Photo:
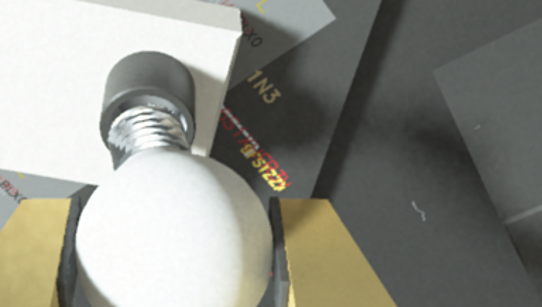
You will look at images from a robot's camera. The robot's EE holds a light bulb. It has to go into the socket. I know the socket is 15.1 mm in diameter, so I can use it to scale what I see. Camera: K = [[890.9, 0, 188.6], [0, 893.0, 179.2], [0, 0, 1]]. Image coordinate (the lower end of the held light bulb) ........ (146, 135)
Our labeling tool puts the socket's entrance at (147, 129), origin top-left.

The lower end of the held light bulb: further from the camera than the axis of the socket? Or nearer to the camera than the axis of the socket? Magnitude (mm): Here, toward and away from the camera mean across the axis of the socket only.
Nearer, 7 mm
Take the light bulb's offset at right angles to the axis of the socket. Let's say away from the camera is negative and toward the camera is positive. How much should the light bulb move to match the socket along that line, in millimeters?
-7 mm
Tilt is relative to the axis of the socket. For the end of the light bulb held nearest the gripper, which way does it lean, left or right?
right
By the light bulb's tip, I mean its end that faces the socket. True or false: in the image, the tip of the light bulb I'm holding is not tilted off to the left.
False
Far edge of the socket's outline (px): (144, 161)
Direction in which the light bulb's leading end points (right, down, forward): [-0.17, -0.58, 0.80]
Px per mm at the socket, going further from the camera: 4.4
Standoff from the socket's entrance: 13 mm
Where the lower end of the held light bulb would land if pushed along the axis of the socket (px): (149, 97)
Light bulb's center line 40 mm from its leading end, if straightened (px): (135, 290)
